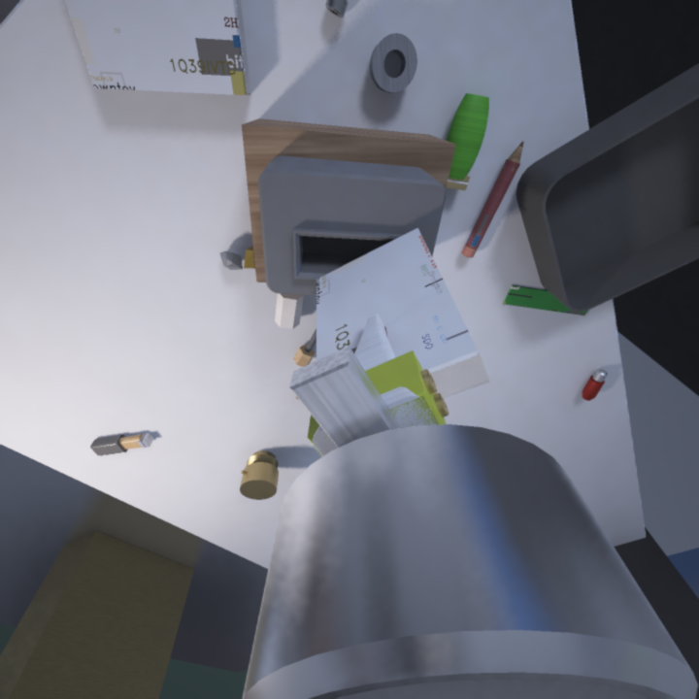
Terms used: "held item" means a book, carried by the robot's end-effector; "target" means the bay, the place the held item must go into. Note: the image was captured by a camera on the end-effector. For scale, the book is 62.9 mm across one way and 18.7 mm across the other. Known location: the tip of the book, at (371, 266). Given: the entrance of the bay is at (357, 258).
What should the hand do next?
Swing the book's back end 7.4° towards the camera, pivoting on its tip. Roll it 32.9° clockwise, as seen from its back end. Move the book 6.9 mm left and 5.5 mm towards the camera. Then slide it straight in.

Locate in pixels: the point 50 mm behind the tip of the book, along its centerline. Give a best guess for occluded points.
(384, 322)

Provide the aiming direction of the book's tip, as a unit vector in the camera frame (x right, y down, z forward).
[-0.08, -0.69, 0.72]

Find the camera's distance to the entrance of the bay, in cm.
20.0 cm

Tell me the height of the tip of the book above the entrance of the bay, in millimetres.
2.9 mm

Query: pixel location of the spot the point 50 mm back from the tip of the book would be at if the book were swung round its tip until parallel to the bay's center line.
(384, 310)

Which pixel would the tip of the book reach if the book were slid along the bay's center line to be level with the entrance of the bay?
(371, 264)
